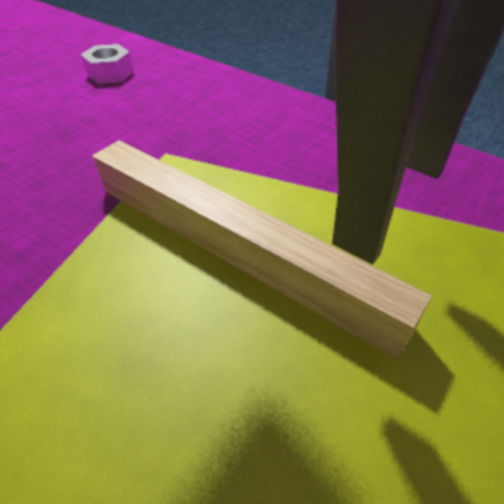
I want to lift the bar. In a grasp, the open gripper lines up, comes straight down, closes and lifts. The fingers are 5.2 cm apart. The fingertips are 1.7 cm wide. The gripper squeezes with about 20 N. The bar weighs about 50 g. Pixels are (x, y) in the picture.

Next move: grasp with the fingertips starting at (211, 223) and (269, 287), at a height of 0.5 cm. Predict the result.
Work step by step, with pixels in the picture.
Way in: a finger hits the bar at (186, 194).
Answer: A finger hits the bar on the way in.
